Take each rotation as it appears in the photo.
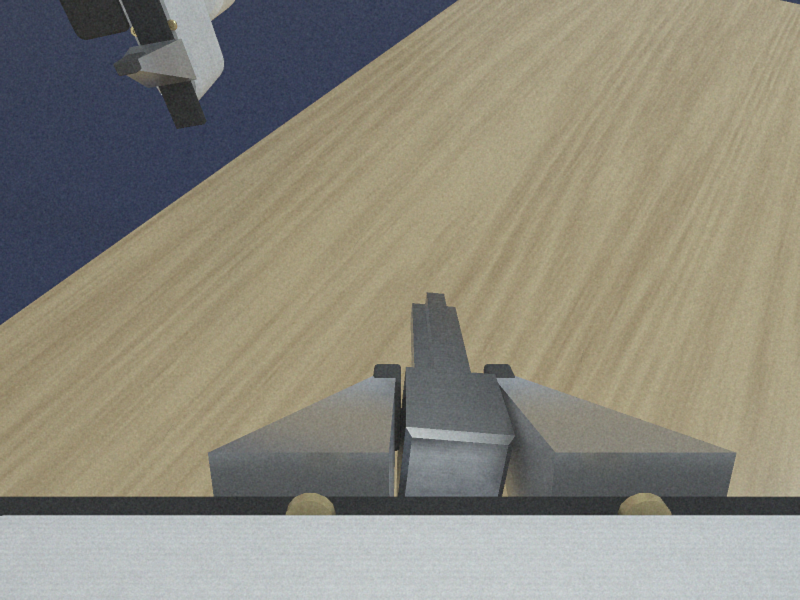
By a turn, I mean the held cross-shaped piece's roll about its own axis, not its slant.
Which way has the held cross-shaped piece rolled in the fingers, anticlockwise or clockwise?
Clockwise

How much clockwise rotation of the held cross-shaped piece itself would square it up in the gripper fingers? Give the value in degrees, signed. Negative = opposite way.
-6
